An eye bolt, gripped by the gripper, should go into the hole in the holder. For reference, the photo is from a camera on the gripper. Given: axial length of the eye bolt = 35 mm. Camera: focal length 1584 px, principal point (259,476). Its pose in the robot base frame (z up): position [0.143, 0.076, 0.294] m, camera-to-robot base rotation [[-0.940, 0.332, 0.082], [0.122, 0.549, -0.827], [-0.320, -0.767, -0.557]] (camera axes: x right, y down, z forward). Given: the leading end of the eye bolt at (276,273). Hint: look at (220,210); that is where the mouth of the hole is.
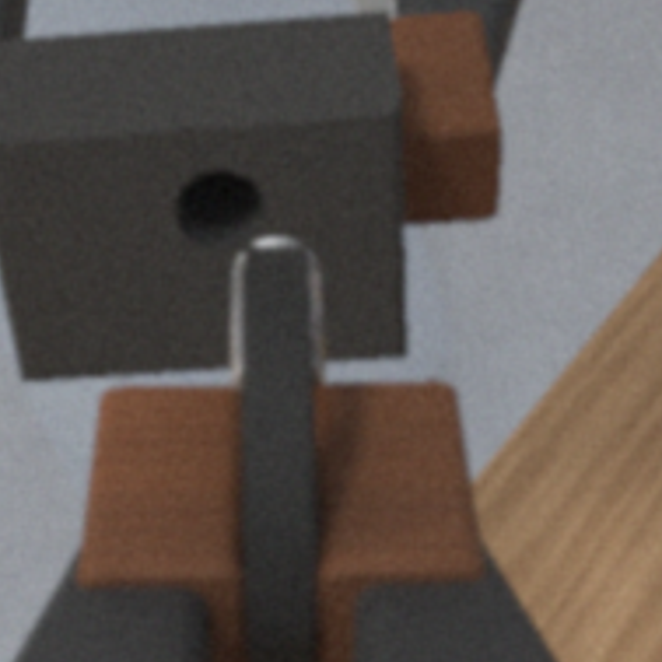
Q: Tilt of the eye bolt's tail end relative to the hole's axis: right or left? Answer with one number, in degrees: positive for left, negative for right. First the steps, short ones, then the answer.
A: Tip at (276,273)
30 mm back along its center line: (281,576)
If it were straight, that would be at (281,576)
The difference has a component of 0.0 px left
At about 18.61 px/mm, that's 0.0 / 18.61 = 0.0 mm
Its tail end leans asin(0.0 / 30) = 0° that way
Answer: 0
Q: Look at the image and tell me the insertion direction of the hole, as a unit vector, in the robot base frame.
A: [-0.15, -0.99, 0.06]
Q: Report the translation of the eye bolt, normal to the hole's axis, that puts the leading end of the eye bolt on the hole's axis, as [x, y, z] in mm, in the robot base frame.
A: [4.3, -0.7, -0.2]
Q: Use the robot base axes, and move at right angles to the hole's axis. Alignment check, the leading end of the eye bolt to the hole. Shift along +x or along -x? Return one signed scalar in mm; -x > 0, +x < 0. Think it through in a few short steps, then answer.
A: Move right ≈ -4.0 mm, along [-0.94, 0.12, -0.33]
Move to the far side ≈ 1.6 mm, along [0.32, -0.11, -0.94]
x: -4.0 × -0.94 + 1.6 × 0.32 = 4.3 mm
Answer: -4.3
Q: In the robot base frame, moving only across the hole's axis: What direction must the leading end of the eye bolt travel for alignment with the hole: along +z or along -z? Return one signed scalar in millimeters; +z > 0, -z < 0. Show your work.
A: Move right ≈ -4.0 mm, along [-0.94, 0.12, -0.33]
Move to the far side ≈ 1.6 mm, along [0.32, -0.11, -0.94]
z: -4.0 × -0.33 + 1.6 × -0.94 = -0.2 mm
Answer: -0.2
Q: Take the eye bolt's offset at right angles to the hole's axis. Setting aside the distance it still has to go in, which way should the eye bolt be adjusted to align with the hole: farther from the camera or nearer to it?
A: Farther
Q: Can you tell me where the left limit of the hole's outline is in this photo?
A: (174,210)
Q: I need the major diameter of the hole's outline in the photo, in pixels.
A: 91
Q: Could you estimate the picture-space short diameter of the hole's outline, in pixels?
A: 79
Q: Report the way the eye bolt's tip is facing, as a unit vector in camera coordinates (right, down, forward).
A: [0.00, -0.64, 0.77]
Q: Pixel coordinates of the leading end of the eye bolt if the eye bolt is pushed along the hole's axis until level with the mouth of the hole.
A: (274,191)
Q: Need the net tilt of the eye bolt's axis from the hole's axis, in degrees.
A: 0
